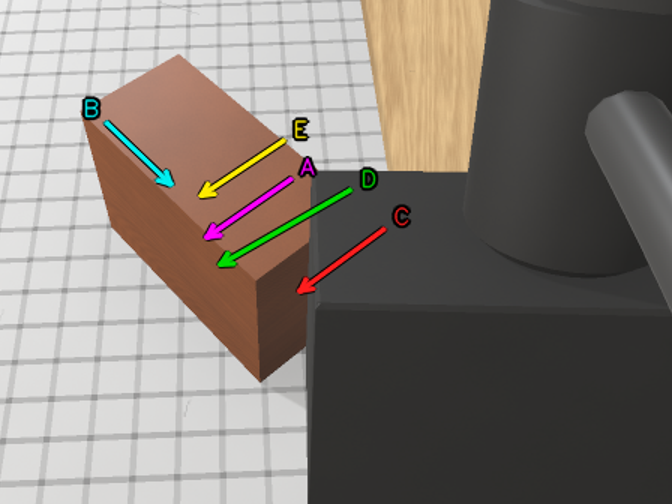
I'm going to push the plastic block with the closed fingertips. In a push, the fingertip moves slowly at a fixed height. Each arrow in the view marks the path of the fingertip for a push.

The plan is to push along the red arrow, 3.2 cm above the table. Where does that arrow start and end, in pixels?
From (383, 229) to (300, 291)

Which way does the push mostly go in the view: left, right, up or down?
left

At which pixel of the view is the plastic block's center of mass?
(219, 217)

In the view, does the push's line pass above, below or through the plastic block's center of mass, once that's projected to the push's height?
Below it

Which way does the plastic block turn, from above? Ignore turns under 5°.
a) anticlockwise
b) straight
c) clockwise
c
